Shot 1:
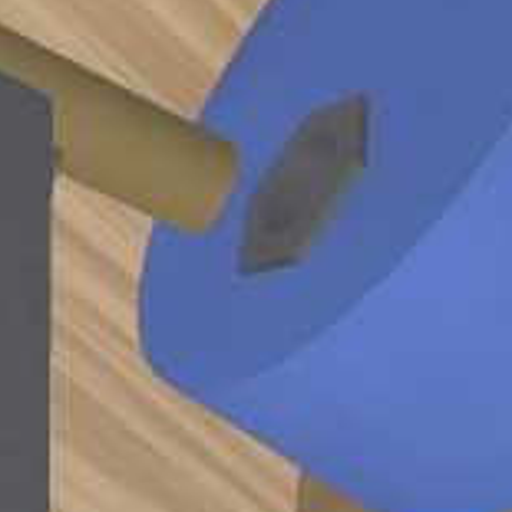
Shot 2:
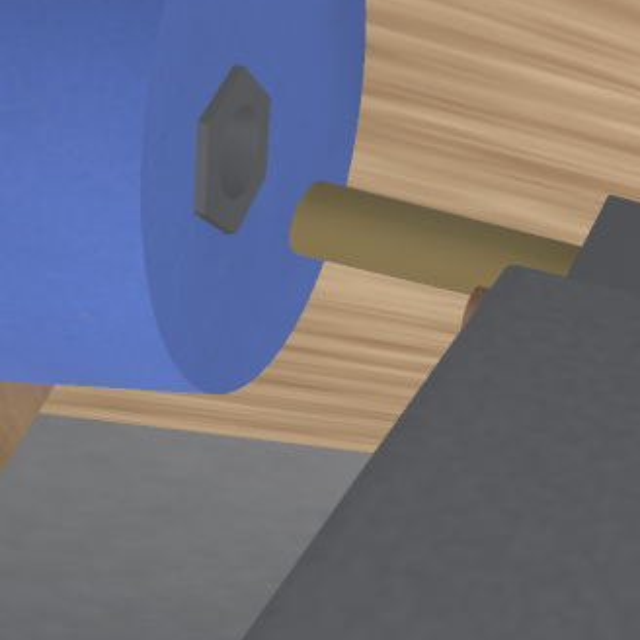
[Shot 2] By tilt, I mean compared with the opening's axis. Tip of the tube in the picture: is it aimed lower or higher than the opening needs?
higher
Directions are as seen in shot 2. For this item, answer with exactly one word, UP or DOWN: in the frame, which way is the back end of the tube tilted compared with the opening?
DOWN
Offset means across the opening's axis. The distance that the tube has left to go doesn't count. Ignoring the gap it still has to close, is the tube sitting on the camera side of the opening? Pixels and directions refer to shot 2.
Yes
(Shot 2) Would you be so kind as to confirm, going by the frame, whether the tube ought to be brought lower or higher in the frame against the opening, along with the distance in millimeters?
Higher, 7.1 mm
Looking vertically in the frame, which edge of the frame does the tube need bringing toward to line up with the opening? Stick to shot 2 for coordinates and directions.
The top edge
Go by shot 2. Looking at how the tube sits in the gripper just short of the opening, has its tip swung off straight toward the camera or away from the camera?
Its tip has swung 7° away from the camera.
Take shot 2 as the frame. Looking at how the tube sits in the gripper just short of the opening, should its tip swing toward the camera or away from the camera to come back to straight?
Its tip should swing 7° toward the camera.
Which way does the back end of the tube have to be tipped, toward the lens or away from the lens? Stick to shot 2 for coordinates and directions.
Away from the lens
